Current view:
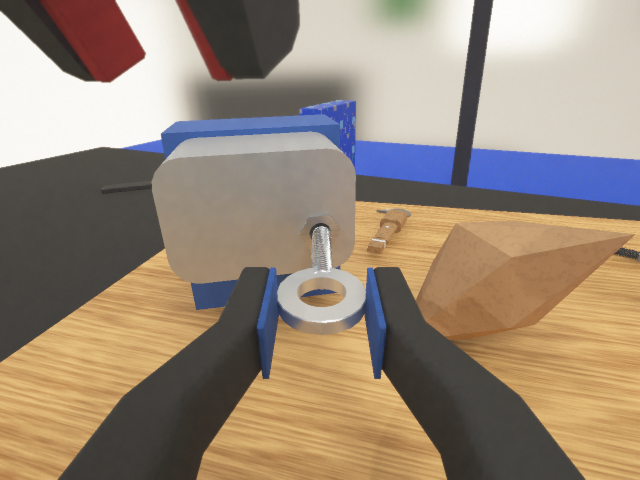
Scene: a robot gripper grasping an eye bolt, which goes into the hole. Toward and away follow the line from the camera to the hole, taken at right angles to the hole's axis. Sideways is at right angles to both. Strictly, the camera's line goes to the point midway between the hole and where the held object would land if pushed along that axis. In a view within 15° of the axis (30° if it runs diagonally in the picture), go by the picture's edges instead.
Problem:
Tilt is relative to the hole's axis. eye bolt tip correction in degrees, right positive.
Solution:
-11

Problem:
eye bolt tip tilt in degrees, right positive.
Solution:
11
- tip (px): [321, 234]
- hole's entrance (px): [320, 233]
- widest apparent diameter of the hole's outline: 22 px
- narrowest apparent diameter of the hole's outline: 19 px
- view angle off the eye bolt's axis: 28°
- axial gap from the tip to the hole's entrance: 1.7 mm
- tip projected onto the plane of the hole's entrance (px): [320, 232]
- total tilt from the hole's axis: 11°
